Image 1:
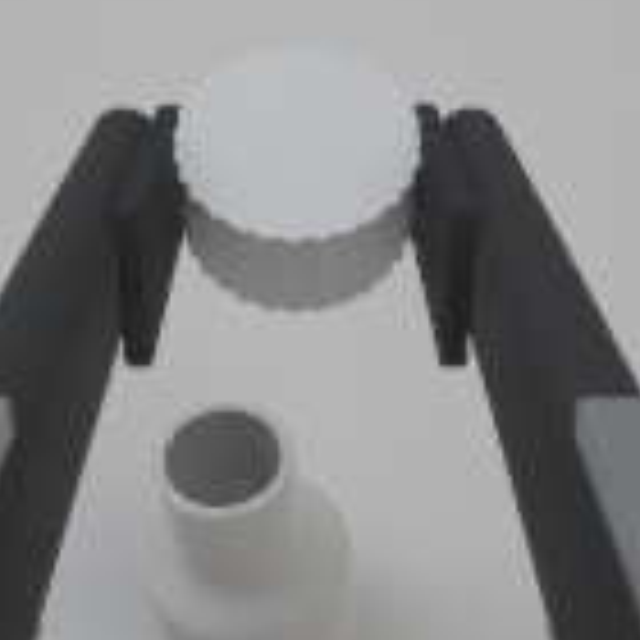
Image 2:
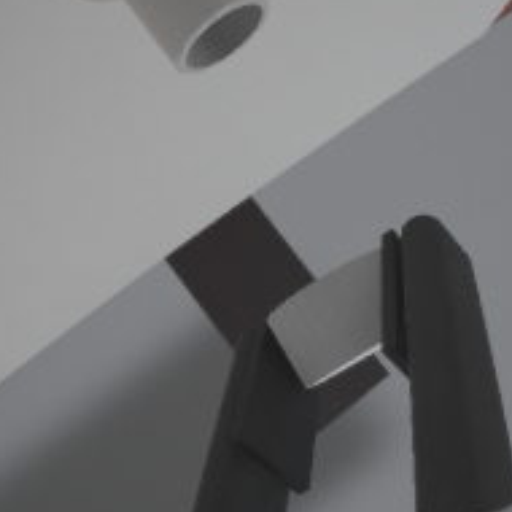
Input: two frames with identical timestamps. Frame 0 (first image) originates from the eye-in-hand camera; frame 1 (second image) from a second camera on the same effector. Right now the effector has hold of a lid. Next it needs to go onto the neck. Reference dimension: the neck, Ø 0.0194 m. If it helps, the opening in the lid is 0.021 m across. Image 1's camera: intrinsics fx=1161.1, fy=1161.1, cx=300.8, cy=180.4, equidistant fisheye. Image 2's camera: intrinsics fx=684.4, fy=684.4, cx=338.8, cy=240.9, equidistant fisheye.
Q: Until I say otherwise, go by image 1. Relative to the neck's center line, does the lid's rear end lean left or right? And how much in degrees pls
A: right, 2°
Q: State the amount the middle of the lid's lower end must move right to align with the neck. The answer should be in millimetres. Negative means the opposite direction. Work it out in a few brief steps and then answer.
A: Leading end at [297, 213], neck at [222, 457]
Gap along the axis ≈ 43.3 mm
Pushed straight on, it lands at [318, 441]
Its miss has a component of 97.1 px right
Scale that way ≈ 7.43 px/mm
Offset = 97.1 / 7.43 = 13.1 mm
Final answer: -13.1
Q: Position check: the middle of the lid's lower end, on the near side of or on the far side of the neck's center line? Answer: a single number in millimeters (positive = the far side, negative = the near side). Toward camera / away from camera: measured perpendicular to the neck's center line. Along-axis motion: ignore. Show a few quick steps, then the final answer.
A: Image 1: leading end at [297, 213], neck at [222, 457]
Image 2: leading end at [331, 284], neck at [224, 37]
Let g be the gap along the axis, d the offset away from image 1's camera, and s the offset to the right in image 1
s ≈ 13.1 mm
In image 1 it looks 23.7 mm out along the axis: 0.56 g + 0.83 d - 0.06 s = 23.7
In image 2 it looks 42.3 mm out along the axis: 0.93 g + 0.34 d + 0.16 s = 42.3
Solving: g = 43.1 mm, d = 0.4 mm
Final answer: +0.4
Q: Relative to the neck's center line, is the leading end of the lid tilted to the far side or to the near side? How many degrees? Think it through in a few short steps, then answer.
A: Leading end at [297, 213]
10 mm back along its center line: [297, 156]
If it were straight, that would be at [291, 143]
The difference has a component of 11.9 px to the near side
At about 6.59 px/mm, that's 11.9 / 6.59 = 1.8 mm
Its rear end leans asin(1.8 / 10) = 10° that way, so its leading end points to the far side
Final answer: far side, 10°
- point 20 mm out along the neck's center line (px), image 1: [203, 366]
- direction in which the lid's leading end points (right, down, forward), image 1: [0.00, 0.60, 0.80]
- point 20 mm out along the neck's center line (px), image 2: [296, 127]
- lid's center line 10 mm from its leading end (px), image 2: [361, 335]
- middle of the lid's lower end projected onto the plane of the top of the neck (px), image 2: [180, 88]
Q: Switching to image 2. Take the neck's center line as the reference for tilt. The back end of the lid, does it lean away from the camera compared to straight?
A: No
